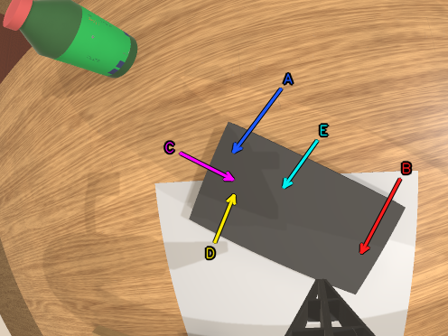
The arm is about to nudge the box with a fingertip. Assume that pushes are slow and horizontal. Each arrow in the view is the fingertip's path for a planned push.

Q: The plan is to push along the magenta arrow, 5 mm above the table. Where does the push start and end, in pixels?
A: From (180, 153) to (232, 179)

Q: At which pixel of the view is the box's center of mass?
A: (295, 211)

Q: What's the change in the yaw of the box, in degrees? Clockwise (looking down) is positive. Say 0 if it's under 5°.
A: 0
